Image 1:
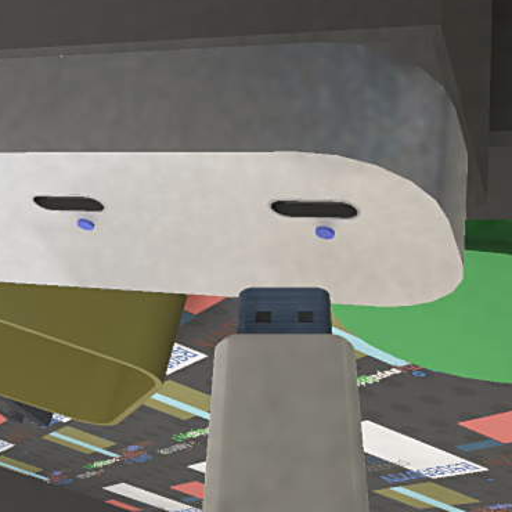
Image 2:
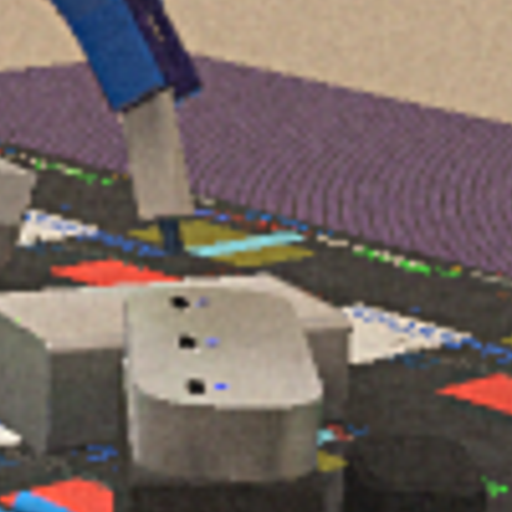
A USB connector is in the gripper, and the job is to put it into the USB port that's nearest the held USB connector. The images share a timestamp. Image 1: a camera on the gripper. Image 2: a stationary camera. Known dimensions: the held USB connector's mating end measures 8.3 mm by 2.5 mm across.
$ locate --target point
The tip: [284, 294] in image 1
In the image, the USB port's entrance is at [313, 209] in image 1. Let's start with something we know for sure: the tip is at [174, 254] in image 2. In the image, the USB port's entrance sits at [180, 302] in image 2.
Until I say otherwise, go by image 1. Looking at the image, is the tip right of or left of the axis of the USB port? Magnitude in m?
0.001 m left
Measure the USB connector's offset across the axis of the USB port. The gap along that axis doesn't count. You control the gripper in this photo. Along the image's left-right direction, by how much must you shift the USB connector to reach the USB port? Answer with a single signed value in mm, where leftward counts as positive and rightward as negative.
-1 mm
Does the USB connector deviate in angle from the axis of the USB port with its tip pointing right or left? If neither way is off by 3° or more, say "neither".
left
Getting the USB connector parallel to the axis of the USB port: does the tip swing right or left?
right
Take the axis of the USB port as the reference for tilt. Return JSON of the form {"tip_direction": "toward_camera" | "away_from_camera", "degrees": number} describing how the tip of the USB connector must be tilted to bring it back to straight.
{"tip_direction": "toward_camera", "degrees": 18}
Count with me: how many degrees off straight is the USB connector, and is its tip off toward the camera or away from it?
18 degrees, away from the camera.
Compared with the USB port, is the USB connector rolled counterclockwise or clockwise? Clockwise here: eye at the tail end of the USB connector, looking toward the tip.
clockwise
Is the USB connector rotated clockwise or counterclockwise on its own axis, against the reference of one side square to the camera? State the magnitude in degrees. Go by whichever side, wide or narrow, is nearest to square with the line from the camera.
0°
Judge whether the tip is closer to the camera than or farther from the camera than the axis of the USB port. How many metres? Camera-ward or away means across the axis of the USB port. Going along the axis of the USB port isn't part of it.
0.001 m closer
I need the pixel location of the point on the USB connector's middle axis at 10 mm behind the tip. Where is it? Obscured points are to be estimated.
[284, 398]
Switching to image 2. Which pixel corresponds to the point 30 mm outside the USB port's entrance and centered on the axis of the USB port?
[187, 146]
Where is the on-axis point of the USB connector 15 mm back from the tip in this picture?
[159, 175]
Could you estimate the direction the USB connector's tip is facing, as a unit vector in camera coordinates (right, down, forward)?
[0.19, 0.98, 0.12]
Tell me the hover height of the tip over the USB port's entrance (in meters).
0.009
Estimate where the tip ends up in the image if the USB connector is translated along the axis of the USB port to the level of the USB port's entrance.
[172, 303]
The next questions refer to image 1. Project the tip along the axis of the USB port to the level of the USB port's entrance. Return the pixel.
[302, 201]
